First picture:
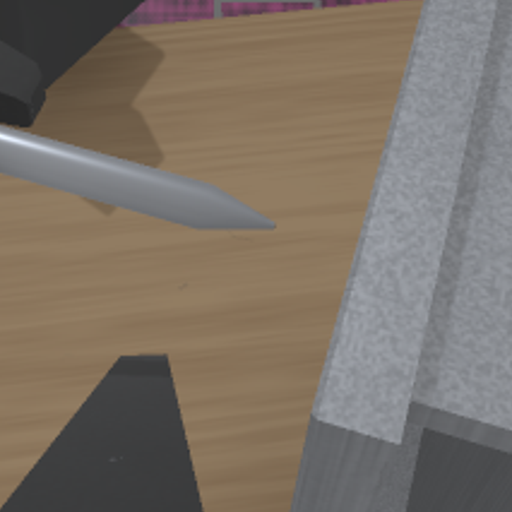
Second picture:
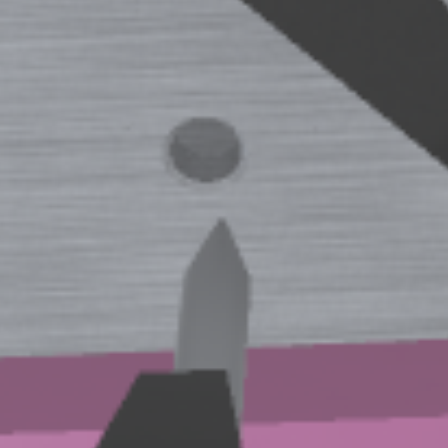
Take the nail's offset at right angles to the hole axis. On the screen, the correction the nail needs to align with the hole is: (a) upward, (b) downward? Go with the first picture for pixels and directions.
(a) upward

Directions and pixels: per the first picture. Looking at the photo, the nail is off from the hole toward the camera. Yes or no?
No

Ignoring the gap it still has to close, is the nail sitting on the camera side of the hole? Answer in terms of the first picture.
No
